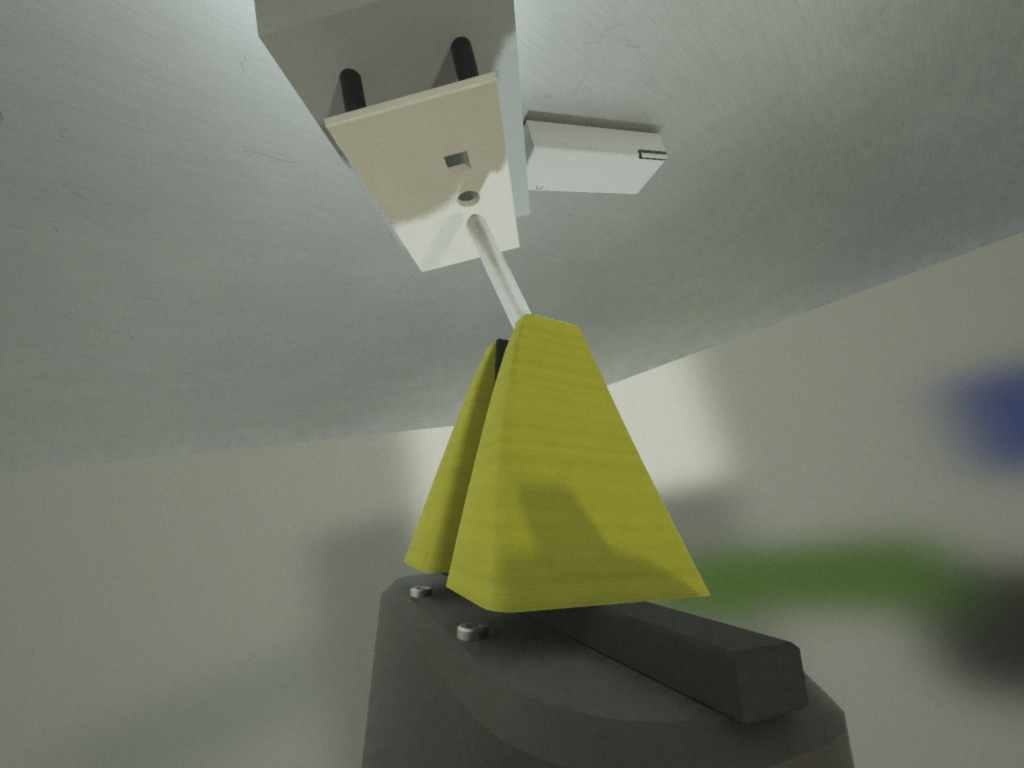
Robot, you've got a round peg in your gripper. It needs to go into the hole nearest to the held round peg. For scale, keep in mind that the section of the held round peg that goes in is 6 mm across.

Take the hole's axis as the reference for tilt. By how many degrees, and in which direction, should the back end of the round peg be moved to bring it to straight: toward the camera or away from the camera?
5°, away from the camera
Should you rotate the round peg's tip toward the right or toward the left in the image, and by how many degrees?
Toward the right, 10°
